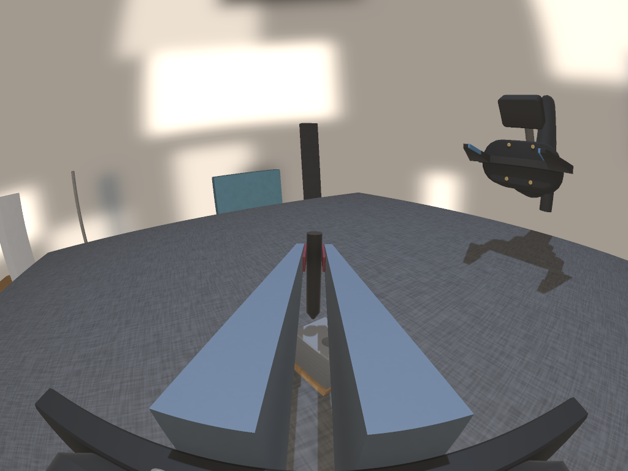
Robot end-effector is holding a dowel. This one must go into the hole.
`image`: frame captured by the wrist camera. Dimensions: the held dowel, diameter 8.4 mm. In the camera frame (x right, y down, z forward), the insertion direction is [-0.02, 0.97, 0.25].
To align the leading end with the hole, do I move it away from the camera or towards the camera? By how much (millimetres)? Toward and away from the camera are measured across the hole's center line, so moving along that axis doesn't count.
12.9 mm towards
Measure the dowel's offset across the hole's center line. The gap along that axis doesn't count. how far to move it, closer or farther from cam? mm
closer, 12.9 mm
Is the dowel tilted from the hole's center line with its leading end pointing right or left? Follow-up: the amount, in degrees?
0 degrees
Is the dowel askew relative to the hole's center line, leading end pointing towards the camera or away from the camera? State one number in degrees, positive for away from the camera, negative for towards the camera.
0
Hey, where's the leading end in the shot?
[313, 318]
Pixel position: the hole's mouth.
[330, 341]
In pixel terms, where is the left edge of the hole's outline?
[321, 341]
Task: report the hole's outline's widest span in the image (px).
17
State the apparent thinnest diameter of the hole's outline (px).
10
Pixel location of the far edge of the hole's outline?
[329, 336]
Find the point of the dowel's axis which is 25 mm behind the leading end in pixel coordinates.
[313, 281]
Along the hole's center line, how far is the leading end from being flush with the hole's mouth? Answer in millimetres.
7.6 mm
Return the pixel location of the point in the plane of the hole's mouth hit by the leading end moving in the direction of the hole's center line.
[312, 328]
